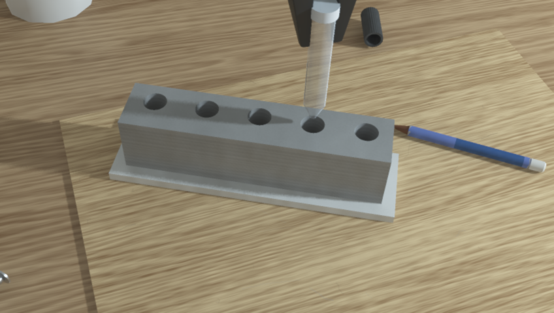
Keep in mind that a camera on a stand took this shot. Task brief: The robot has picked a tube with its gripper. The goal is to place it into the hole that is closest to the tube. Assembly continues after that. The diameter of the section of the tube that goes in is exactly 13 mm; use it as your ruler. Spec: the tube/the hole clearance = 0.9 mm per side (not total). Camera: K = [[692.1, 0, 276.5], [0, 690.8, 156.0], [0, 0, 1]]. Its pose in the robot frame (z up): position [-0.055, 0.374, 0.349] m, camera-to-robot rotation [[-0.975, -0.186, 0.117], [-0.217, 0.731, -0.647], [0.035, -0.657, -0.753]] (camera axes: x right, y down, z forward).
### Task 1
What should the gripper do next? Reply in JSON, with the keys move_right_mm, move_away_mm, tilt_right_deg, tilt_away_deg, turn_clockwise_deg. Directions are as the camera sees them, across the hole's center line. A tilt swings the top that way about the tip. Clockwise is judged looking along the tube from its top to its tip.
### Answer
{"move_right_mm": 0.3, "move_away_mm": -0.5, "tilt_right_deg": 0, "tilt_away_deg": 0, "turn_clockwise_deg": 0}
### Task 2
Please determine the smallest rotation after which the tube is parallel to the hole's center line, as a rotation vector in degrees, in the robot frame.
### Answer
[0, 0, 0]
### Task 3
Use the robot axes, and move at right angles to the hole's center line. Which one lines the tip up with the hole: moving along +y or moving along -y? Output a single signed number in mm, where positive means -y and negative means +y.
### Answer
-0.5
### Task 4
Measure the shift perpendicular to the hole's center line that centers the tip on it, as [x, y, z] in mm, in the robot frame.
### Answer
[-0.4, 0.5, 0.0]
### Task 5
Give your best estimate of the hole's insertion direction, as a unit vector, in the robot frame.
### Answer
[0.00, 0.00, -1.00]
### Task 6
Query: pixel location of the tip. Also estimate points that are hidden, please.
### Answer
(312, 116)
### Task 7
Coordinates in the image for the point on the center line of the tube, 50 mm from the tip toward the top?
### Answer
(319, 53)
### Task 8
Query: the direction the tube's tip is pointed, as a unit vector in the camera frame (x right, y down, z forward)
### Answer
[-0.03, 0.65, 0.76]
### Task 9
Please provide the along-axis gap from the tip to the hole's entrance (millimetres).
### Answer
5.8 mm
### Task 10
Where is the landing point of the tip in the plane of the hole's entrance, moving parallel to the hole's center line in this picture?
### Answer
(312, 123)
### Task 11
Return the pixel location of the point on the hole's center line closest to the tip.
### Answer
(313, 117)
